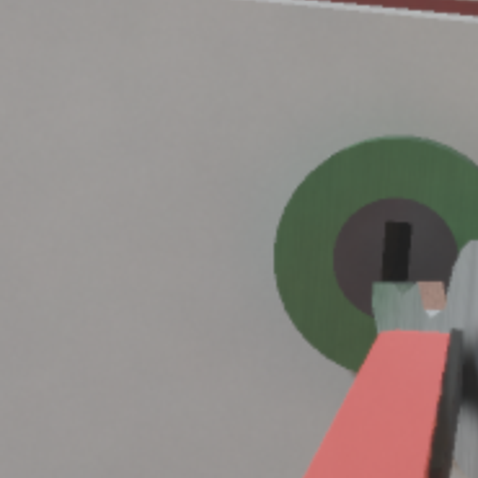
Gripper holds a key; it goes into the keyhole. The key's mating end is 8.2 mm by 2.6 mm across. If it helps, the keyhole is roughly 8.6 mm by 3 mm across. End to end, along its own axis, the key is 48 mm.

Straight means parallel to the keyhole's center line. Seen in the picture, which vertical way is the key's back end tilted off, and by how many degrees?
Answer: Down, 2°

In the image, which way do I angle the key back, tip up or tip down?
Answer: Tip down

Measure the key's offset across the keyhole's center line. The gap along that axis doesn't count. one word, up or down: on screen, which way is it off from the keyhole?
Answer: down

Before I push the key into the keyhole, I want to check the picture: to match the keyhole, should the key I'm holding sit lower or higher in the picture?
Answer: higher

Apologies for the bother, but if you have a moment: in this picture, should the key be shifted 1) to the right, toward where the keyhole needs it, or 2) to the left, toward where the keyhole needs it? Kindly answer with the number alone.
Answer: 1

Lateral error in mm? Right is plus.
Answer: -0.7 mm

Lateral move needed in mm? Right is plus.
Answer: 0.7 mm

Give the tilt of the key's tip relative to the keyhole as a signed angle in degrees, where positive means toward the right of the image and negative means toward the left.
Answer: -21°
